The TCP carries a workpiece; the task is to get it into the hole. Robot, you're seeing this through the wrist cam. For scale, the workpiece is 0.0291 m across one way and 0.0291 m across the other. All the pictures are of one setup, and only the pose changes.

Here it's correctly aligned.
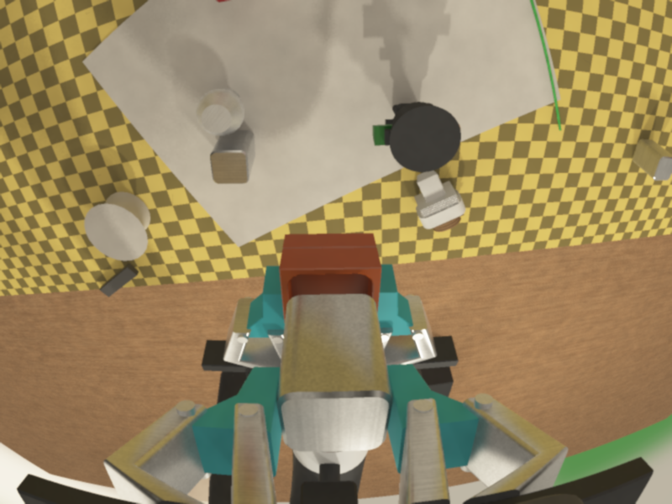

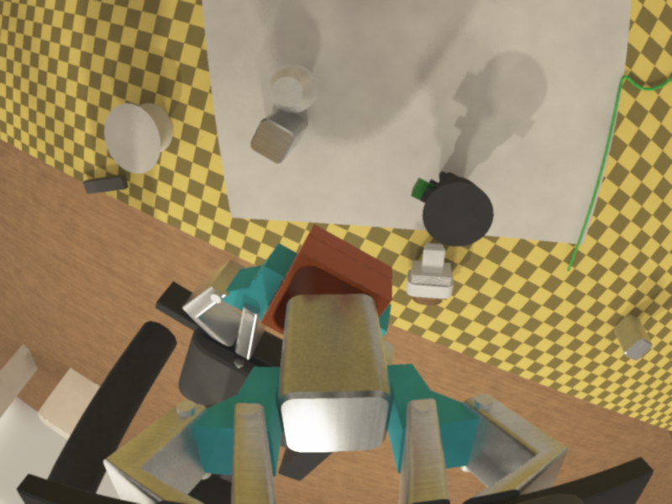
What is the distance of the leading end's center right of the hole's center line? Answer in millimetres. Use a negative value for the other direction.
3.9
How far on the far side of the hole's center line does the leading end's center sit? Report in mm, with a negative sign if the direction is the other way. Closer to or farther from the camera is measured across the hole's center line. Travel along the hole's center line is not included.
1.8
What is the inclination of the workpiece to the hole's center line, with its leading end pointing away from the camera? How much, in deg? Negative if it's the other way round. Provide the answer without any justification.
-4
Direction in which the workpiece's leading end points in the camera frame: [-0.03, -0.52, 0.85]

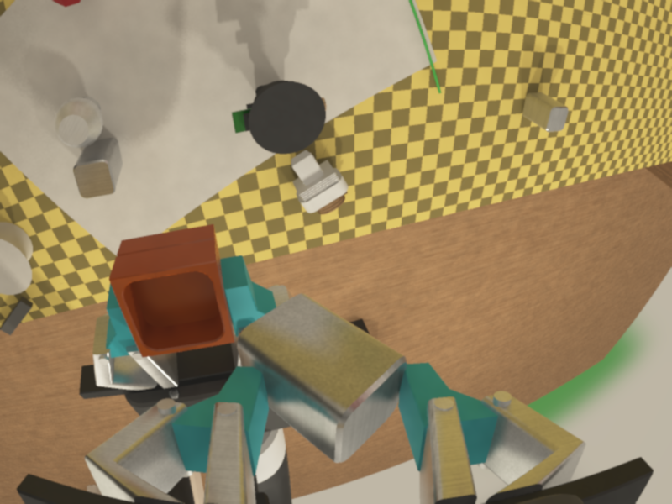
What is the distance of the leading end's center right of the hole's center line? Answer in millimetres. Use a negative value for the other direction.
31.5
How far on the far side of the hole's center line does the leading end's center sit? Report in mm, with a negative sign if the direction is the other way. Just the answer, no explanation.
7.3
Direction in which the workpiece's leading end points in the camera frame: [-0.74, -0.39, 0.55]

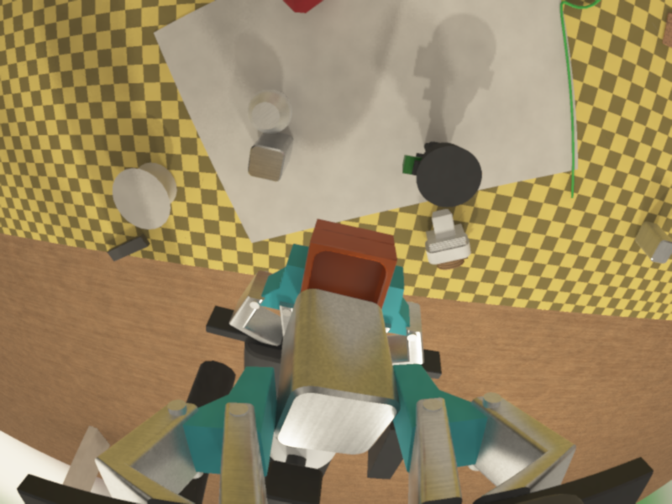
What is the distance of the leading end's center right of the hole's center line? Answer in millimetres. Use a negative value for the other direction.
-3.3
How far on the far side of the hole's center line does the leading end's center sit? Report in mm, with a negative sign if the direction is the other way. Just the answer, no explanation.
-1.3
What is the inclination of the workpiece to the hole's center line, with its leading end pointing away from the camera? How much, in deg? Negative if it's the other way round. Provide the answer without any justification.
-5
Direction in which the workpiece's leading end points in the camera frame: [-0.03, -0.52, 0.85]

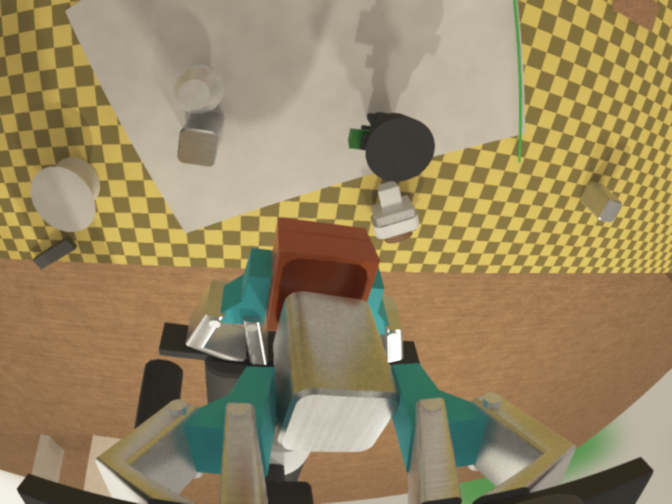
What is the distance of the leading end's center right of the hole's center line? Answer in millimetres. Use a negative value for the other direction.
-2.0
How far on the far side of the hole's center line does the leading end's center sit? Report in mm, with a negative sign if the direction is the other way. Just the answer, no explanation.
5.6
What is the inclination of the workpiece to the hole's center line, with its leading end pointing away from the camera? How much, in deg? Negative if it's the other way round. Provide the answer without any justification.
0
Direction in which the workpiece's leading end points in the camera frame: [-0.15, -0.51, 0.85]

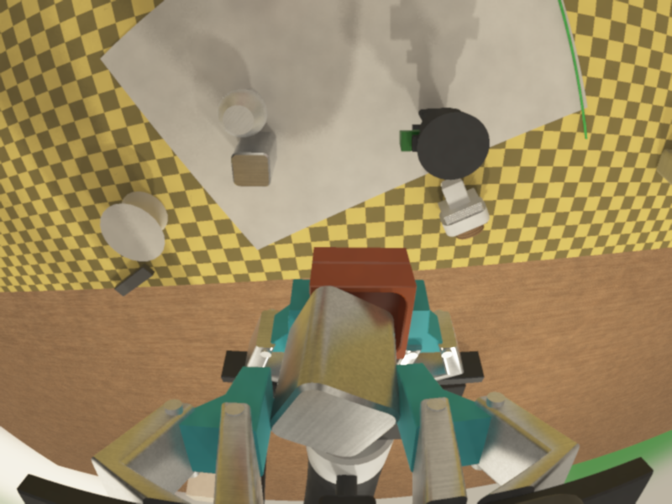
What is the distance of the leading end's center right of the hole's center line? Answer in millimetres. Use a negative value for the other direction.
-7.2
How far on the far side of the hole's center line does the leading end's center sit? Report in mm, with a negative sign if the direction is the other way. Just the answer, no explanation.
-1.7
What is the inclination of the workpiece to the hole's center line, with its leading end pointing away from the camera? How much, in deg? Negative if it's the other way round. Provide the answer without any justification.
0
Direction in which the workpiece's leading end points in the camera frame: [0.06, -0.52, 0.85]

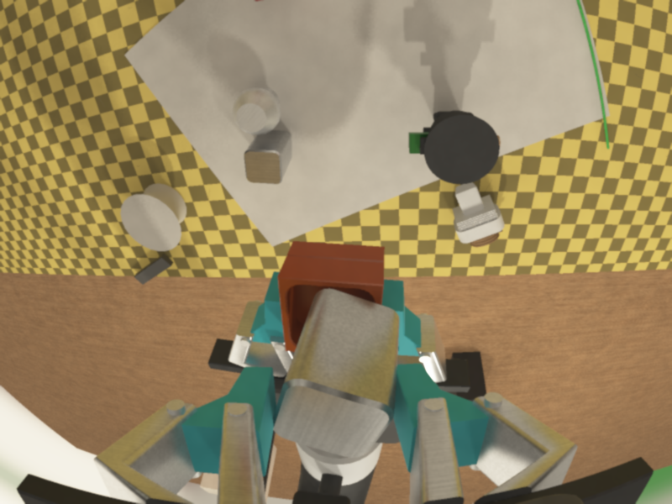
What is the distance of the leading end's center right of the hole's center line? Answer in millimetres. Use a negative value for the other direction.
6.8
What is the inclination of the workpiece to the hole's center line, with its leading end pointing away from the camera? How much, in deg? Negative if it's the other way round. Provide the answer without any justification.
1
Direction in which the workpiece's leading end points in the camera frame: [0.16, -0.48, 0.86]

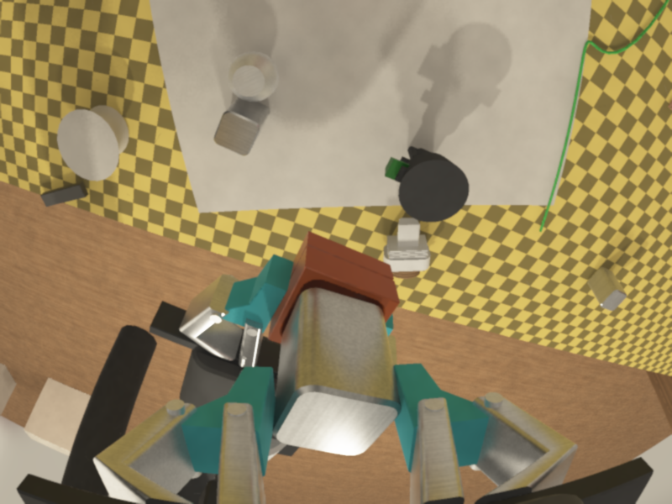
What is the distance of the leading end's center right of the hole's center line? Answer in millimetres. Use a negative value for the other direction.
-0.1
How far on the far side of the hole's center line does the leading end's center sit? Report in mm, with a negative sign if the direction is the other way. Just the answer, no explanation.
0.1
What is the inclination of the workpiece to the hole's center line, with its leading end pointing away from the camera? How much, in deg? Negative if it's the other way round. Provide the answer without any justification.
-1
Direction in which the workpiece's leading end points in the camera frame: [-0.03, -0.52, 0.85]
